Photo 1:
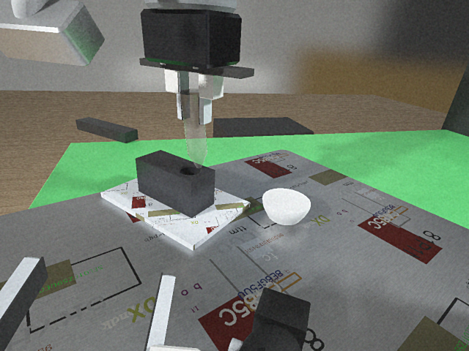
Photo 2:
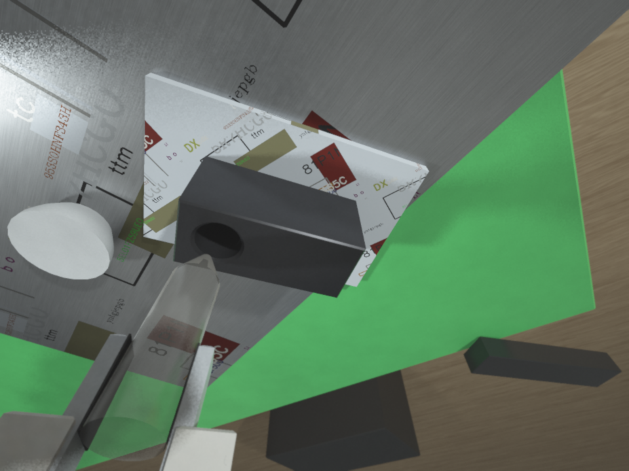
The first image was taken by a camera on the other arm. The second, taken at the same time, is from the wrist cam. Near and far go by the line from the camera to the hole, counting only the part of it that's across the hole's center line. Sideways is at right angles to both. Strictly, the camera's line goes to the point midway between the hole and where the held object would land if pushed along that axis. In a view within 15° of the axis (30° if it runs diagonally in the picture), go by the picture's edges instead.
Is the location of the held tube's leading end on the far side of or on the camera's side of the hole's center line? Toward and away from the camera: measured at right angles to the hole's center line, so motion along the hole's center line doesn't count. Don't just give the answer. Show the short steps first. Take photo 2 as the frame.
Photo 2: tip at [206, 258], hole at [217, 243]
Photo 1: tip at [199, 167], hole at [190, 170]
Let g be the gap along the axis, d the offset away from photo 2's camera, and s the offset to the right in photo 2
s ≈ -2.3 mm
In photo 2 it looks 8.0 mm out along the axis: 0.68 g + 0.74 d + 0.01 s = 8.0
In photo 1 it looks 9.2 mm across the axis (right is positive): 0.77 d - 0.64 s = 9.2
Solving: g = 0.9 mm, d = 10.0 mm
So: Far side
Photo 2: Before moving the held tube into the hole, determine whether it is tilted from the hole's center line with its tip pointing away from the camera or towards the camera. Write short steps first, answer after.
If it were straight, the held tube would be seen about 46° from end-on
It's seen about 37° from end-on
Its rear end leans 46 - 37 = 9° towards the camera, so its tip points away from the camera
So: Away
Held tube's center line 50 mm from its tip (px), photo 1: [194, 122]
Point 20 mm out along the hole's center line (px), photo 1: [190, 151]
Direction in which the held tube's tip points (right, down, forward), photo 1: [0.02, 0.83, 0.56]
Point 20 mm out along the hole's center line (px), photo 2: [205, 275]
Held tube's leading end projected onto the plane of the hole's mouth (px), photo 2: [206, 256]
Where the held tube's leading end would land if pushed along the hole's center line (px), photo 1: [199, 168]
